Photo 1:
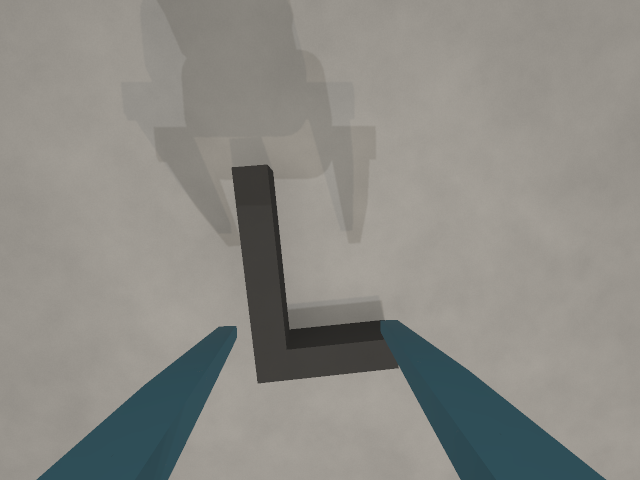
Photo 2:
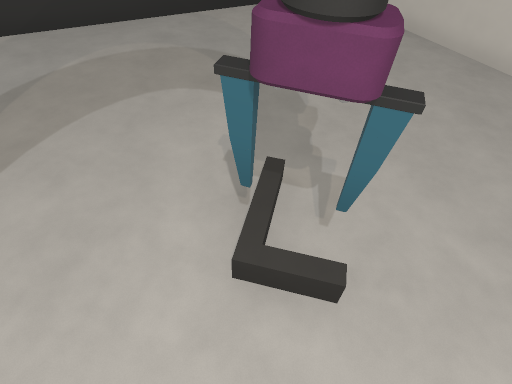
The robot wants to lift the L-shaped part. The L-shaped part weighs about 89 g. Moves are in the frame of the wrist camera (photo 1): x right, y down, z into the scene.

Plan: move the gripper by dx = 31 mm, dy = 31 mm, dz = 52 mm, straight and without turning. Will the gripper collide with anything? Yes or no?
Yes
